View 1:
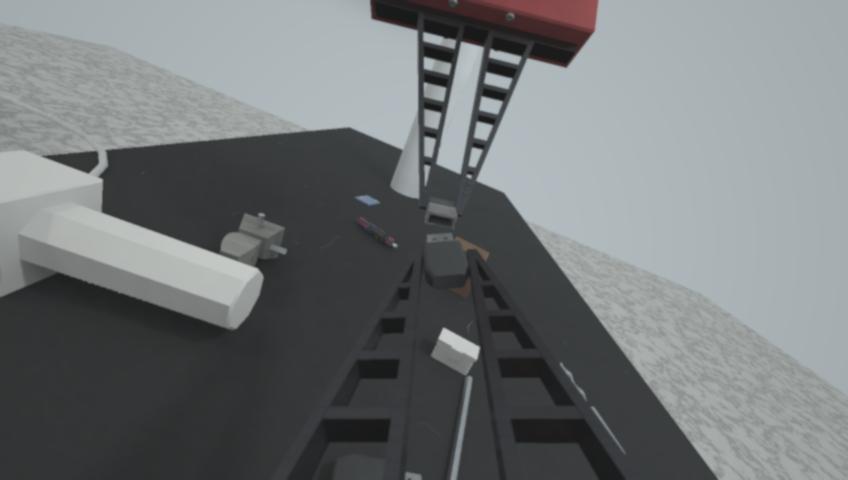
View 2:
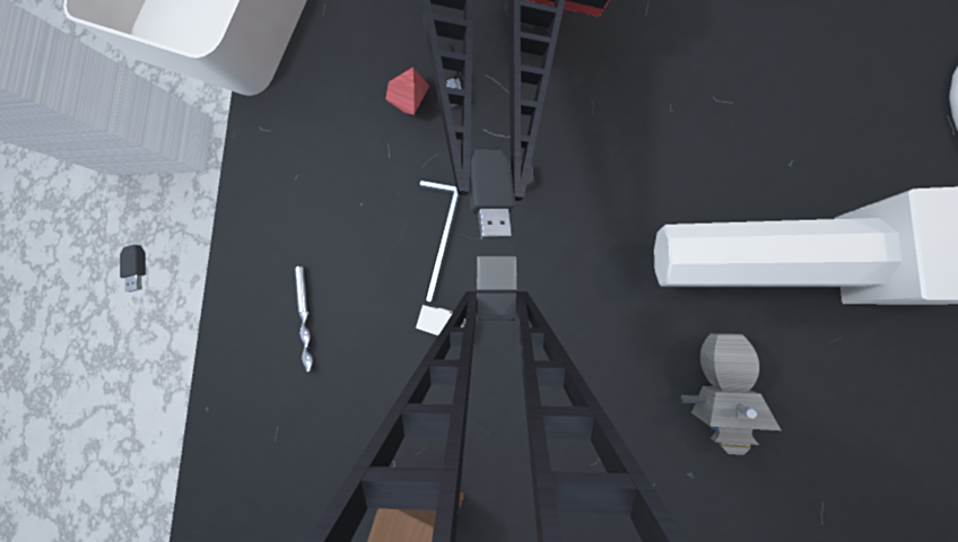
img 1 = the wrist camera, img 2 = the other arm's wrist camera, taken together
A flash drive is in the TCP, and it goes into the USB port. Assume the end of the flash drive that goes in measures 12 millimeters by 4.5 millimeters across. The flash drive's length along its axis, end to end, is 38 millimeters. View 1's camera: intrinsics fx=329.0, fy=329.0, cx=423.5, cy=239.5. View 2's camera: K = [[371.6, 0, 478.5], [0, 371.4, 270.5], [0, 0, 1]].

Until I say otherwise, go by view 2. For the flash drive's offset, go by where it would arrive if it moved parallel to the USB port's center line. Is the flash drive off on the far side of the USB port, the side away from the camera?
Yes
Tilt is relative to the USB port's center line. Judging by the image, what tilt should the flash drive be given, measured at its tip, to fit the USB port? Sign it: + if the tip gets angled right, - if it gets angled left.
-6°
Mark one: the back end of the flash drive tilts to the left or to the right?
left
